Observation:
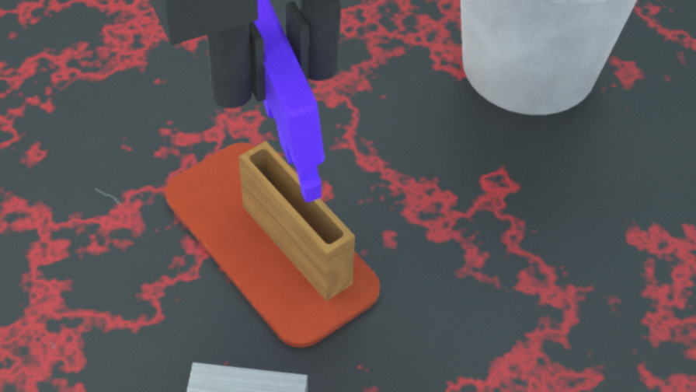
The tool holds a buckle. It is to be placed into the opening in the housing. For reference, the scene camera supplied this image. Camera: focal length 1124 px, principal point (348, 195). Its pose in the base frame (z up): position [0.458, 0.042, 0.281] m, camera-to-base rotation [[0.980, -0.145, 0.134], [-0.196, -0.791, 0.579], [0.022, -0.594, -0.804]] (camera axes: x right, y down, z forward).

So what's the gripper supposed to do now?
Tilt the buckle's tail end 4.8° right and 4.1° away from the camera, pivoting on its bottom. Turn it 17.0° counterclockwise, as seen from its tail end. Then push it straight in.
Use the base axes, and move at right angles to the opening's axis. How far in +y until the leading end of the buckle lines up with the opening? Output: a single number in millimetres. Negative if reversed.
-0.5
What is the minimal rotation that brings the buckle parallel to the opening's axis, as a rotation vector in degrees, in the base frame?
[-3, 5, 0]
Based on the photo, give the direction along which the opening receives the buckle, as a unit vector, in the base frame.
[0.00, 0.00, -1.00]
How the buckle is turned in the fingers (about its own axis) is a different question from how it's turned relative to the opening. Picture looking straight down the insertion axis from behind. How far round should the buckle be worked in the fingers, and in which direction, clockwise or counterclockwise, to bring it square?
3.2° counterclockwise
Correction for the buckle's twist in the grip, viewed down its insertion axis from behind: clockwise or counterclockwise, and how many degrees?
Counterclockwise 3.2°
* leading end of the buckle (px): (292, 151)
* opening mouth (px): (295, 195)
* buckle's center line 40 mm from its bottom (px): (275, 56)
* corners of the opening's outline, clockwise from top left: (247, 157), (264, 147), (345, 234), (328, 245)
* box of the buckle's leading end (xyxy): [265, 103, 322, 203]
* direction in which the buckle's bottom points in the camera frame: [0.06, 0.53, 0.85]
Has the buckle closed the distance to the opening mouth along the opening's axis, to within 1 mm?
no
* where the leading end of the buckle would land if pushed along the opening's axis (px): (294, 193)
